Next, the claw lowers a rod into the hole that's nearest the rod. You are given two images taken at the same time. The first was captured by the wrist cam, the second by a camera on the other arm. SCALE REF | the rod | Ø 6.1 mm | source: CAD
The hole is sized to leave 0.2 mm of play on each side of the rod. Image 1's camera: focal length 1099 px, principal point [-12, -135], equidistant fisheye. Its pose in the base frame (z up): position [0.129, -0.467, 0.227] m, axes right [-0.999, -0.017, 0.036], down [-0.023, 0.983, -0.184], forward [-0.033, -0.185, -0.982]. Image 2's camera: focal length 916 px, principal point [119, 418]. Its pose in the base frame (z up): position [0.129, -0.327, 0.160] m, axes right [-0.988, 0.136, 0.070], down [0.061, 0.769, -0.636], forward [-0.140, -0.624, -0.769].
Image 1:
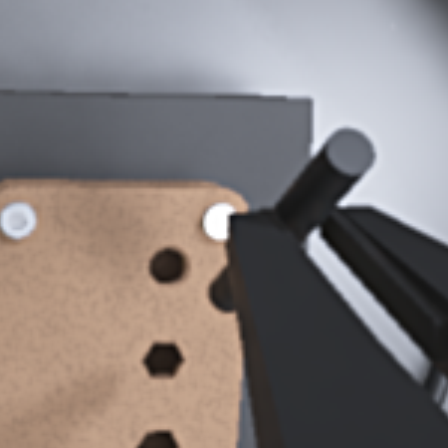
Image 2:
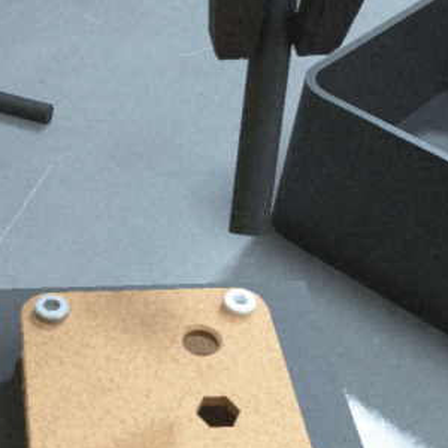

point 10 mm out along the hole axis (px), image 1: [180, 278]
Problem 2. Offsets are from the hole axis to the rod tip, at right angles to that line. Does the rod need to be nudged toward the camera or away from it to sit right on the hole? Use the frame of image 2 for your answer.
Toward it
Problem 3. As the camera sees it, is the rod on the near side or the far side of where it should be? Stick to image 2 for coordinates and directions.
the far side
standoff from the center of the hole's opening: 23.2 mm
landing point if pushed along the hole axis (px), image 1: [192, 267]
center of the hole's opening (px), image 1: [168, 267]
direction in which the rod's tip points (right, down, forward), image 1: [-0.13, 0.67, 0.73]
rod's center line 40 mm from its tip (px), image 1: [334, 171]
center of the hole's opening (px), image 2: [200, 340]
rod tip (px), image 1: [227, 294]
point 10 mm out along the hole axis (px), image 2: [209, 297]
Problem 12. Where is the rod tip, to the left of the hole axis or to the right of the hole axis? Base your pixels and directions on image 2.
right
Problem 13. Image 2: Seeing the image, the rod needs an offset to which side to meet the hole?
The left
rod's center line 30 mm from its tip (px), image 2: [273, 23]
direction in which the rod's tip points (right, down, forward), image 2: [-0.08, 0.95, 0.31]
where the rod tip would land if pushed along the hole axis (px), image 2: [224, 339]
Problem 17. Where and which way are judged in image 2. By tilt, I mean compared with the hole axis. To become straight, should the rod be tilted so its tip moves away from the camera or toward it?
It should be tilted so its tip moves away from the camera.
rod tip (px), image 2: [248, 233]
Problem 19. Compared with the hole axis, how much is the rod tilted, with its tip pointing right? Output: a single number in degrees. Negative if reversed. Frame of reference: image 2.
5
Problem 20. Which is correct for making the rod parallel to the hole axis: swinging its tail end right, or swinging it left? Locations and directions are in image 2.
right
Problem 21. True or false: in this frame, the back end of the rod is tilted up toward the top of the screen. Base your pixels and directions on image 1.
True
